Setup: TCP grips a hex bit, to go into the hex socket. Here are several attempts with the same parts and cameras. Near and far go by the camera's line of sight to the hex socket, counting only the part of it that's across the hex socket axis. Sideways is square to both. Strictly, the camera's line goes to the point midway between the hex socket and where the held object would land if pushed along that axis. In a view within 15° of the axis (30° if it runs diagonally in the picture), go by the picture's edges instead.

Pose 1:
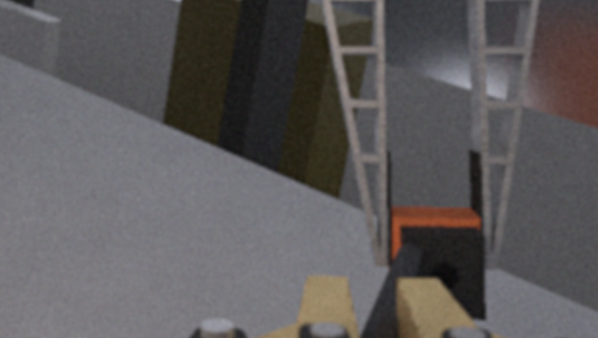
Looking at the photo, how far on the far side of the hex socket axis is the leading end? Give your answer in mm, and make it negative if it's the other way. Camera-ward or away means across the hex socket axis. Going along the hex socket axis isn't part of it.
-10

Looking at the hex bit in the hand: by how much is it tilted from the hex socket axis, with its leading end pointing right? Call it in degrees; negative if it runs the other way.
12

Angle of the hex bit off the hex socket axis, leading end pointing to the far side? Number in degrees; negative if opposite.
8
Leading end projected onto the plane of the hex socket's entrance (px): [407, 247]

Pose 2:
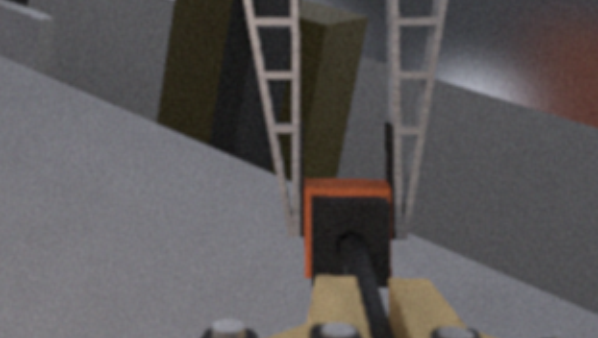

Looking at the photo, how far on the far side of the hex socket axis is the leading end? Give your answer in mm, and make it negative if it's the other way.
0

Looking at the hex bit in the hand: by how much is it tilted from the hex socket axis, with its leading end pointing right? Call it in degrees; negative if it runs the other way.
0

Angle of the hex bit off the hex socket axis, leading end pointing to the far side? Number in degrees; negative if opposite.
0
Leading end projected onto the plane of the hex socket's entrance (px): [351, 245]

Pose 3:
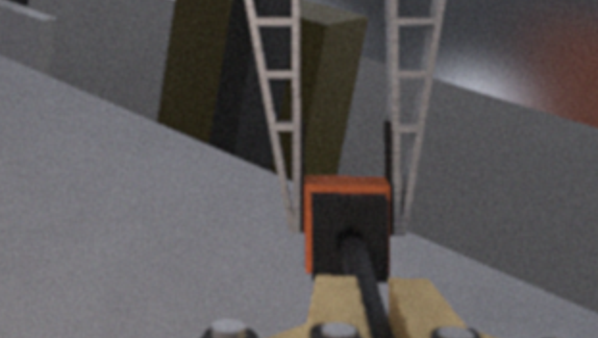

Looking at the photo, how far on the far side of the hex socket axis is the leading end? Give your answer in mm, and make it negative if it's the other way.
0

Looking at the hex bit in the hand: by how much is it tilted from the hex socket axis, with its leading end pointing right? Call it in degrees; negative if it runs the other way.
0

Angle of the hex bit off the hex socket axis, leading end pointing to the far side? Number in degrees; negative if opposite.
0
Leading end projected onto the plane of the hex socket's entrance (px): [350, 241]

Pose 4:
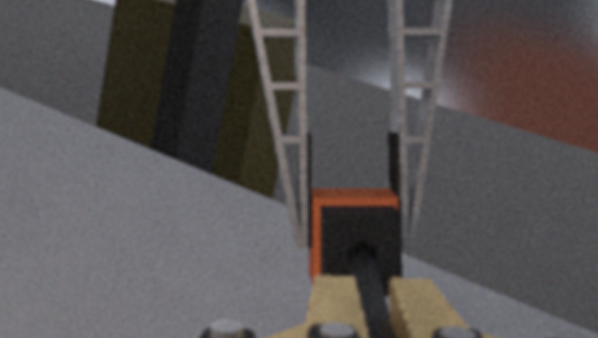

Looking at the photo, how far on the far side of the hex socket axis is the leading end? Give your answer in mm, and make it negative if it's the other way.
1

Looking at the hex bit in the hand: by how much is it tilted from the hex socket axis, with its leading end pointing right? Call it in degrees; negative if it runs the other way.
4

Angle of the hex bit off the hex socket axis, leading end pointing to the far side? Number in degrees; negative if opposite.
8
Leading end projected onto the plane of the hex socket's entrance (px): [359, 261]

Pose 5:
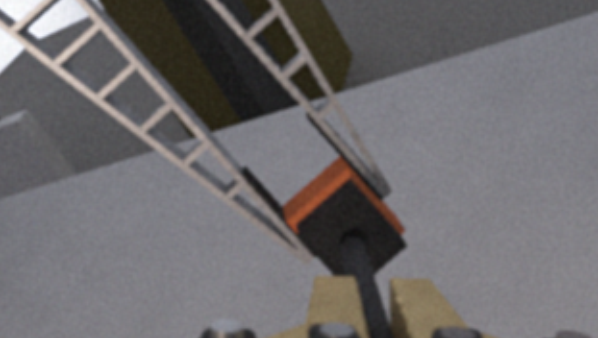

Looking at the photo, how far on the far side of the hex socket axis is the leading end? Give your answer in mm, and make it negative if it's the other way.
-2

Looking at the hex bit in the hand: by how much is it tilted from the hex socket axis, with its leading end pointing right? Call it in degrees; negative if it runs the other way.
3

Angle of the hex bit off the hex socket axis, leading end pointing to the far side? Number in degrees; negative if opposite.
8
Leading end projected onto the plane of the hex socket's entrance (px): [347, 235]

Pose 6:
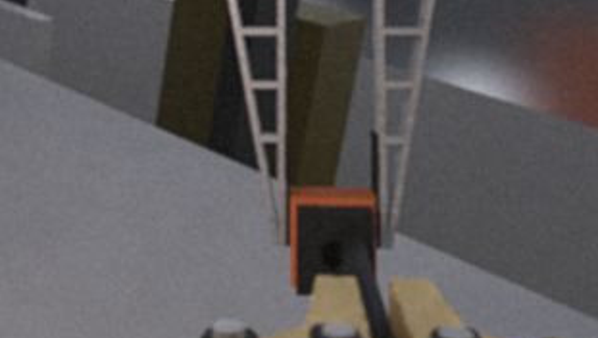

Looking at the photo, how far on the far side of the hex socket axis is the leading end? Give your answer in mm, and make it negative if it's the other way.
-2

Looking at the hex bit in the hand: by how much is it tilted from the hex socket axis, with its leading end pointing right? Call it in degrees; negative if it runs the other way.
0

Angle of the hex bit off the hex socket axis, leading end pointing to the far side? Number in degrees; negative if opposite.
0
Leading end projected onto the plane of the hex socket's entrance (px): [351, 245]

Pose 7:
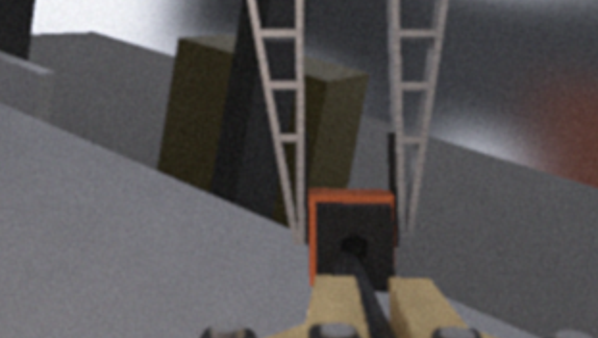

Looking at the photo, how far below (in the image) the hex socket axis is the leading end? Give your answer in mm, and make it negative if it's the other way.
2

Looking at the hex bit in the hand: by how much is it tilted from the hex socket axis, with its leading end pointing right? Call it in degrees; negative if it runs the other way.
-2

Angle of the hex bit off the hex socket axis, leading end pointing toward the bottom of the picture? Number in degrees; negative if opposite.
0
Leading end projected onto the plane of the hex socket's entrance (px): [344, 258]
